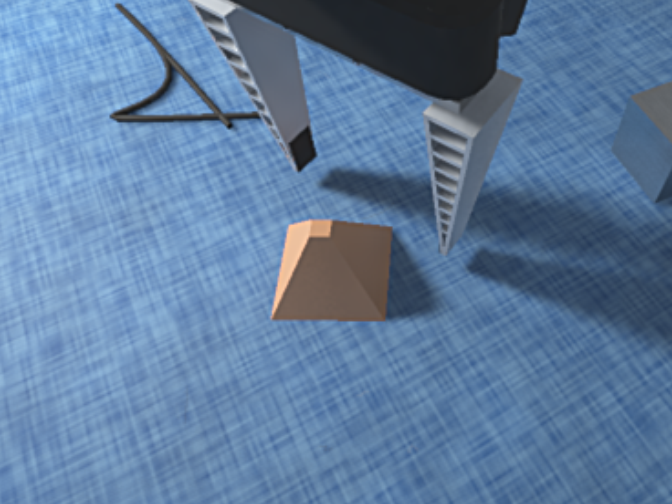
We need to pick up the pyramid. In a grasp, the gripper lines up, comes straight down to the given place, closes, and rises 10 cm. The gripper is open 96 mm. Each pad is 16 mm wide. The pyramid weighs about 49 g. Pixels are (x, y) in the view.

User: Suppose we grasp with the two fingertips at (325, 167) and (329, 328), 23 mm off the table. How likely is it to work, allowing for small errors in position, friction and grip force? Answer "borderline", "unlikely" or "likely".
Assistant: borderline
